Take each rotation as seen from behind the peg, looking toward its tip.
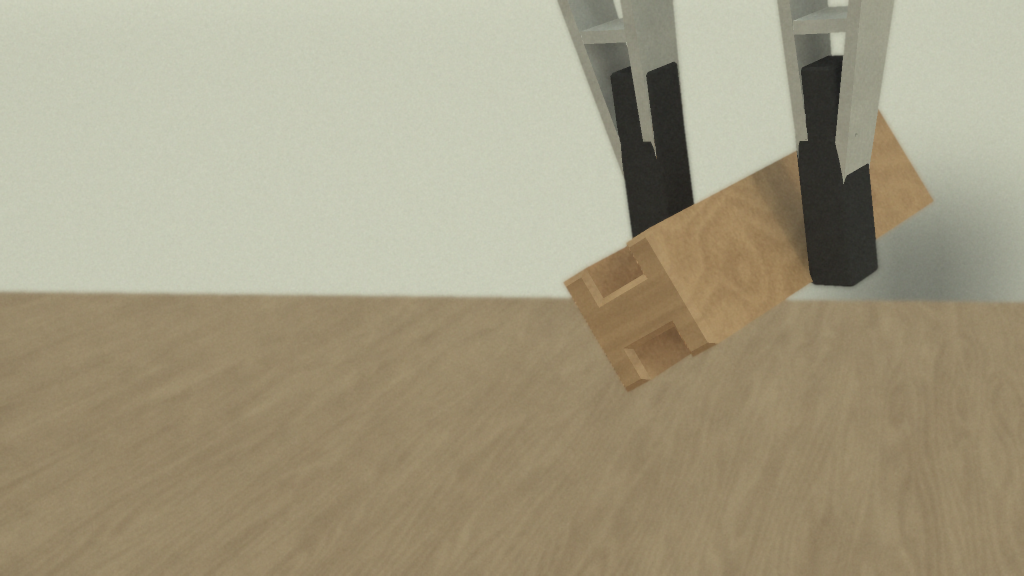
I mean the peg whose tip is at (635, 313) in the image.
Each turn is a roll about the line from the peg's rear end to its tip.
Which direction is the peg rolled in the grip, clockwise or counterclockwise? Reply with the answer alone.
Clockwise
